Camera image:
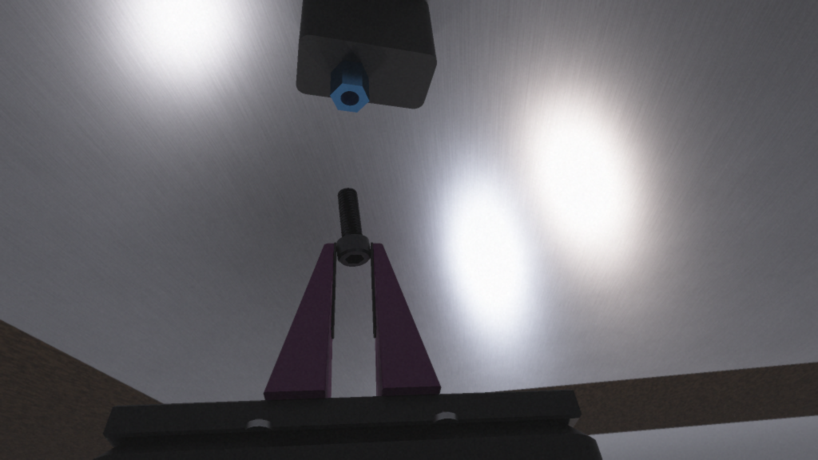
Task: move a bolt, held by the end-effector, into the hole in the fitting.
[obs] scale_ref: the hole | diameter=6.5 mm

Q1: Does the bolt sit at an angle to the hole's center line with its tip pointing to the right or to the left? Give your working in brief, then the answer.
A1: Tip at [347, 193]
20 mm back along its center line: [353, 249]
If it were straight, that would be at [346, 250]
The difference has a component of 6.7 px to the right
At about 3.63 px/mm, that's 6.7 / 3.63 = 1.8 mm
Its back end leans asin(1.8 / 20) = 5° that way, so its tip points to the left
Final answer: Left

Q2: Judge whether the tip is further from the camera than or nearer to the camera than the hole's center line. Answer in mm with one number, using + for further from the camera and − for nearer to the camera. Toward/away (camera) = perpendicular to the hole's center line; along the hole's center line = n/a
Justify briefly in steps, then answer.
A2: Tip at [347, 193], hole at [349, 98]
Gap along the axis ≈ 41.8 mm
Pushed straight in, it lands at [347, 98]
Its miss has a component of 0.4 px further from the camera
Scale that way ≈ 2.26 px/mm
Offset = 0.4 / 2.26 = 0.2 mm
Final answer: 0.2
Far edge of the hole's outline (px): [349, 105]
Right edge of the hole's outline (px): [359, 98]
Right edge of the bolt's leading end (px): [357, 192]
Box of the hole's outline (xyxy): [340, 91, 359, 105]
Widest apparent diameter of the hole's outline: 19 px
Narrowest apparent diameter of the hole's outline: 14 px
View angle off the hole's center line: 41 degrees
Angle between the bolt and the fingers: 13 degrees
